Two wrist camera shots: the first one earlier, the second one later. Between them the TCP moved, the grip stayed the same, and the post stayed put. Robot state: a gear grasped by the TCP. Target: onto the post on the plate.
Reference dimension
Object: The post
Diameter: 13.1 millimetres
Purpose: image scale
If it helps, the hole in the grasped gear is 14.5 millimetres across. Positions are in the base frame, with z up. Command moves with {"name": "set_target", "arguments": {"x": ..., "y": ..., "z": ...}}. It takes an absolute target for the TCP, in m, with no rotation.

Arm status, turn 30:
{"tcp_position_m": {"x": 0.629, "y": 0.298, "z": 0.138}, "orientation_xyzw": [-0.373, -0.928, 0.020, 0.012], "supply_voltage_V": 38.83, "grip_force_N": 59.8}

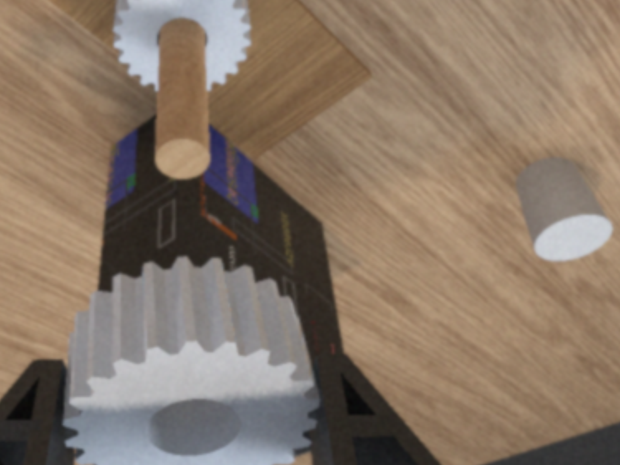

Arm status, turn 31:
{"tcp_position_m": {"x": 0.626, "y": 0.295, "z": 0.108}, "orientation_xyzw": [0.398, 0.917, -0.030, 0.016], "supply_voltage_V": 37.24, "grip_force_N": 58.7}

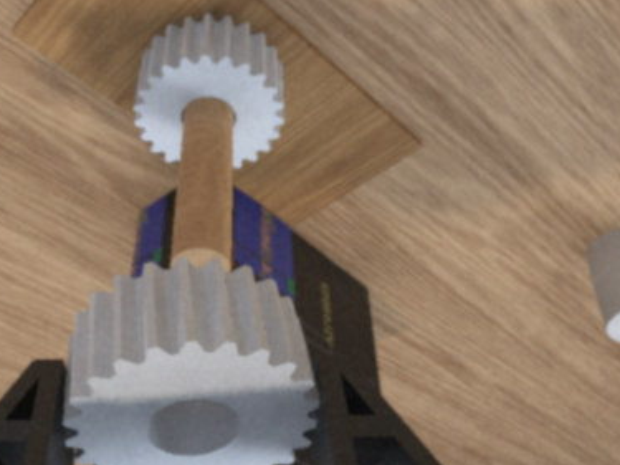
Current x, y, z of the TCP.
{"x": 0.626, "y": 0.295, "z": 0.108}
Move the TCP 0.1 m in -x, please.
{"name": "set_target", "arguments": {"x": 0.526, "y": 0.295, "z": 0.108}}
